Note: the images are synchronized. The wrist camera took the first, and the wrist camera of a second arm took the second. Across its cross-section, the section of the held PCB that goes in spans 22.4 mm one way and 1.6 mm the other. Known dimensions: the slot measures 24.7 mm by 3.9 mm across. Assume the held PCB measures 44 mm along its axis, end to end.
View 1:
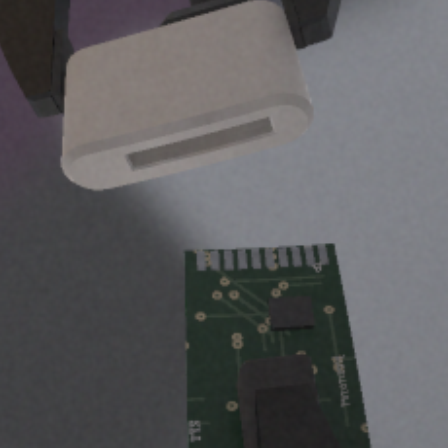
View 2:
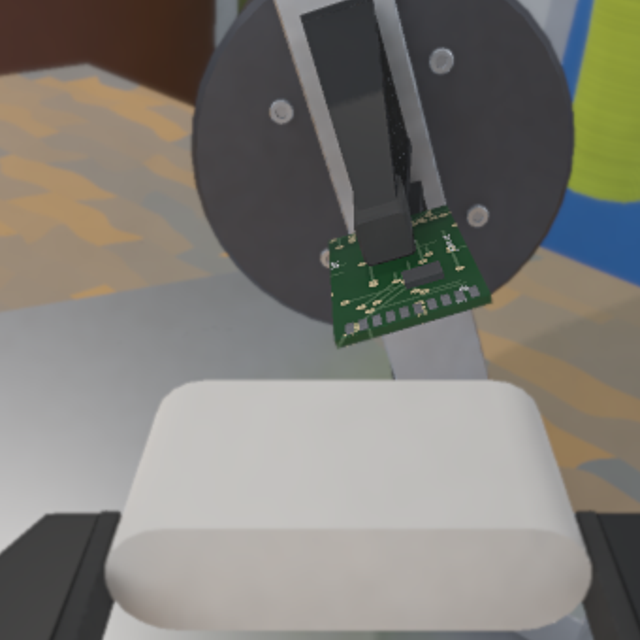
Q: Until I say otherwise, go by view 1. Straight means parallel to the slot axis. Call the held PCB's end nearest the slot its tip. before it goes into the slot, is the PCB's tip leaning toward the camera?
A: no
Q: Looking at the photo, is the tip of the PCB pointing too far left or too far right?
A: It's pointing too far right.
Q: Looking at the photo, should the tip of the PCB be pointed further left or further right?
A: It should be pointed further left.
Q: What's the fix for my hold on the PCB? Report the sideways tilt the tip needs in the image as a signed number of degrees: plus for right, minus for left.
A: -3°
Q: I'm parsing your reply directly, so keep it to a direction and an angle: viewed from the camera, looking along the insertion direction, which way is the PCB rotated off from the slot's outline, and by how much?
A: clockwise 17°
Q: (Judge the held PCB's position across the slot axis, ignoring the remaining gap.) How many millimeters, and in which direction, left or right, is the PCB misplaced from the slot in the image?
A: 6.7 mm, right
